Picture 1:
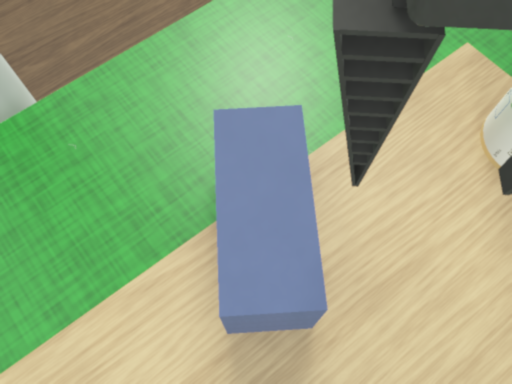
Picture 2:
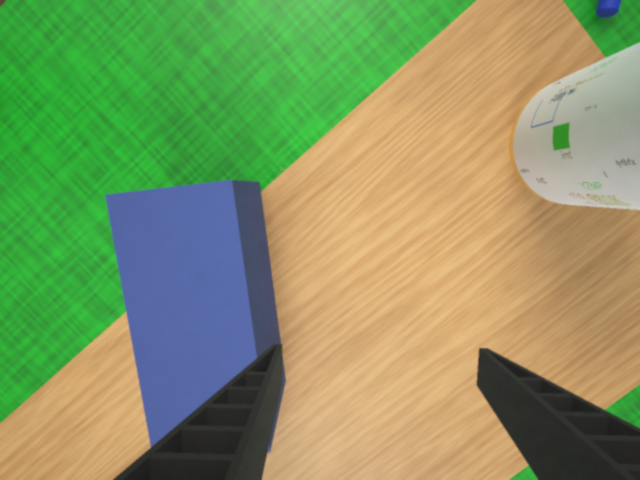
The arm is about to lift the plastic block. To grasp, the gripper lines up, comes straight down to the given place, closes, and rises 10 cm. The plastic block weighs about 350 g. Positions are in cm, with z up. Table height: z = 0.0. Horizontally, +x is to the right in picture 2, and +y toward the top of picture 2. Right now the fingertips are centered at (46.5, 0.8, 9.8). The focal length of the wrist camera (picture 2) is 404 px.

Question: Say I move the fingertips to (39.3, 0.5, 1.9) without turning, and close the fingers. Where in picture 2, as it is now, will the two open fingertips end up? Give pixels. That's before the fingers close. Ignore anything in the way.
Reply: (163, 302) and (284, 304)

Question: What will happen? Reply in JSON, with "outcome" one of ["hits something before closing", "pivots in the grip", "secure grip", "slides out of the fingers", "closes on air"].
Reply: {"outcome": "secure grip"}
